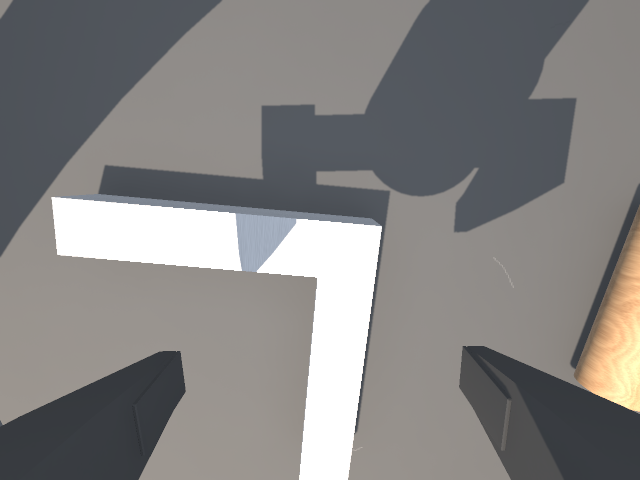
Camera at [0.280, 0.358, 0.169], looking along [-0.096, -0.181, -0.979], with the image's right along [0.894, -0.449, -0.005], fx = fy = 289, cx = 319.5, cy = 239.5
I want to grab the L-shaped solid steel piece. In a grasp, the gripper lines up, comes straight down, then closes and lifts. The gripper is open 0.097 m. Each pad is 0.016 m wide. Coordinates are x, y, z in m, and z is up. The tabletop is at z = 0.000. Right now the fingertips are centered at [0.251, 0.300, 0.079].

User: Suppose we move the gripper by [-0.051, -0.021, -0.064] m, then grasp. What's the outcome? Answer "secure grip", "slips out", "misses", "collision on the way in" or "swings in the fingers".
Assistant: collision on the way in

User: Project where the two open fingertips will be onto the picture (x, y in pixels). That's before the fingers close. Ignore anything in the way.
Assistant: [179, 362] and [341, 360]

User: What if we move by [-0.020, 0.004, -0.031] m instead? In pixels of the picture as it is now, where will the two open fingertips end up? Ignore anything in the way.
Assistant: [174, 336] and [384, 332]

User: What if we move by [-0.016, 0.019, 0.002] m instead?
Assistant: [111, 349] and [399, 344]
